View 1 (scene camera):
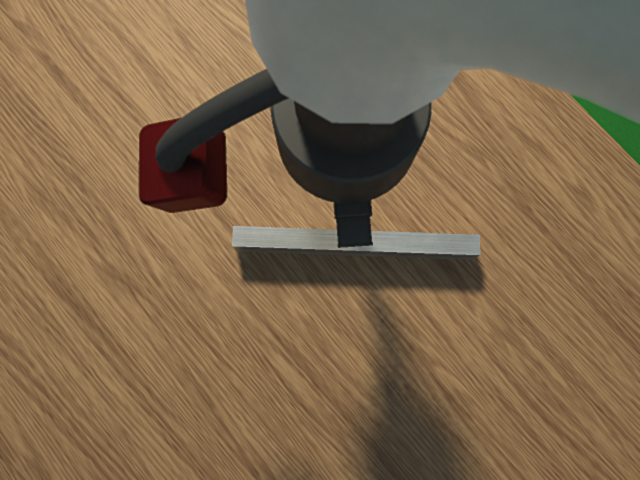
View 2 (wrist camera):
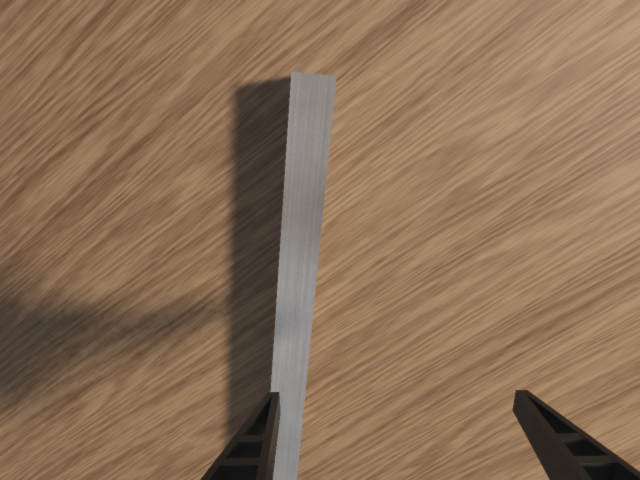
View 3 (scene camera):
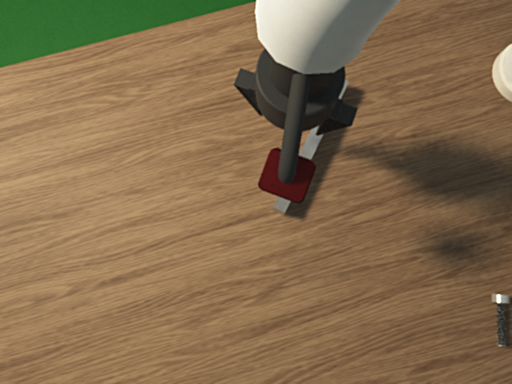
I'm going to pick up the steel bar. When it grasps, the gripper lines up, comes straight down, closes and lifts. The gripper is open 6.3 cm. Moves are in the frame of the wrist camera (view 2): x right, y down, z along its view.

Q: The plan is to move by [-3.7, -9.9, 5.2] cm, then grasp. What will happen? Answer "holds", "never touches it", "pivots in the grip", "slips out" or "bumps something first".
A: pivots in the grip

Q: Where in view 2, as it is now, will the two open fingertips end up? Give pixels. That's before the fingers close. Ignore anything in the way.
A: [199, 101] and [359, 98]

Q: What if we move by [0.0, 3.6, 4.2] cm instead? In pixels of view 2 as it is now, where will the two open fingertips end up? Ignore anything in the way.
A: [291, 454] and [460, 453]

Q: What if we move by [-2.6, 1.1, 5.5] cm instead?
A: [228, 375] and [384, 374]

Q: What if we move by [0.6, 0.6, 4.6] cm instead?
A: [307, 371] and [473, 370]

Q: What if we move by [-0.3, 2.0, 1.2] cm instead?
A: [274, 453] and [485, 452]

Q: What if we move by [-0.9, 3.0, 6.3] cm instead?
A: [274, 414] and [423, 413]

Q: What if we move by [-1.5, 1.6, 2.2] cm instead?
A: [240, 427] and [436, 425]

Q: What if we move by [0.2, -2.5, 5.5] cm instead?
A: [298, 286] and [455, 284]

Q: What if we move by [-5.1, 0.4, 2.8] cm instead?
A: [135, 380] and [322, 379]
